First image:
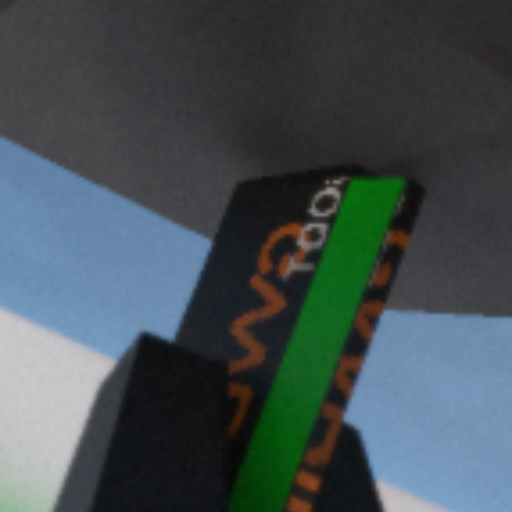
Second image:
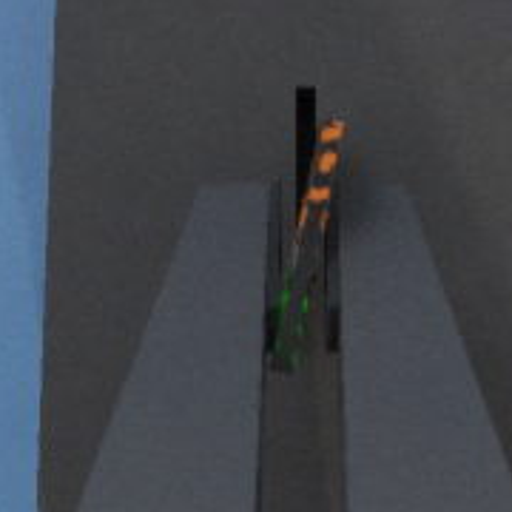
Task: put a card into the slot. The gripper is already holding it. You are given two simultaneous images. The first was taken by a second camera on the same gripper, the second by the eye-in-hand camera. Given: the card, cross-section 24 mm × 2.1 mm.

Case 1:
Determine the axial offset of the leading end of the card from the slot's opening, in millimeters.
0.9
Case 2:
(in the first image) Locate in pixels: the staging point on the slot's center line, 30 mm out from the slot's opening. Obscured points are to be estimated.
x=172, y=500
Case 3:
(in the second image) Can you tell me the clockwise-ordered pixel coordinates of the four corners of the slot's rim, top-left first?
x=296, y=86, x=316, y=86, x=315, y=283, x=294, y=283
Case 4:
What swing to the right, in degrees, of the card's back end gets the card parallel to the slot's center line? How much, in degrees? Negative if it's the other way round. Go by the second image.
0
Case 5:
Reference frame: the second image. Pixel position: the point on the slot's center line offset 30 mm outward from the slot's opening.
x=306, y=172
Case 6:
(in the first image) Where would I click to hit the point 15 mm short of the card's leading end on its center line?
x=261, y=348
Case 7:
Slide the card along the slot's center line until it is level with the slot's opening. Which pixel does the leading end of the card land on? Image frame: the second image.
x=306, y=225
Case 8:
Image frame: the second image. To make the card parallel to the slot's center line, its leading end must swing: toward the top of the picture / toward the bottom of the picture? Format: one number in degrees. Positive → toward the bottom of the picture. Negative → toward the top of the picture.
3
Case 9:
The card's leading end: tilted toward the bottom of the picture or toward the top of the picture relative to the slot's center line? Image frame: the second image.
up
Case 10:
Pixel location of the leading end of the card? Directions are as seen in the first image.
x=325, y=184
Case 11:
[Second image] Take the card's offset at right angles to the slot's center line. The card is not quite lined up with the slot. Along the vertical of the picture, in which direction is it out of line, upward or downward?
Downward
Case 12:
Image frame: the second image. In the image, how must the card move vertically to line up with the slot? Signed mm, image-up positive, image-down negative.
+5.2 mm
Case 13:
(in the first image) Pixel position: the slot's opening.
x=305, y=178
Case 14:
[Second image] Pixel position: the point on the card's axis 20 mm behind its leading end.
x=307, y=236
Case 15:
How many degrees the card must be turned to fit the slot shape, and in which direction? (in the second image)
12° counterclockwise
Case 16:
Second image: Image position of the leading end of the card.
x=306, y=225
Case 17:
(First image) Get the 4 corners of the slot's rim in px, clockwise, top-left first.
x=241, y=180, x=355, y=162, x=380, y=176, x=263, y=191
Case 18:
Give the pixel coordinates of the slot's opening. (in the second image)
x=305, y=183
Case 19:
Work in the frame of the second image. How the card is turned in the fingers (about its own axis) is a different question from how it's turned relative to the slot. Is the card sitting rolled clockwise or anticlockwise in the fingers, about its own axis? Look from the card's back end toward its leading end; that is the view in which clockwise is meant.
clockwise
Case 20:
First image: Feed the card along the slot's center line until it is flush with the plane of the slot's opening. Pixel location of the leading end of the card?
x=329, y=174
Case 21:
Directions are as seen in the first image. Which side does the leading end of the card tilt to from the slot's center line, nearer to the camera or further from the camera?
further
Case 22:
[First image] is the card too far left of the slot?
no
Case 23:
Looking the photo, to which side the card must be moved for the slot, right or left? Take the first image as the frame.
Left
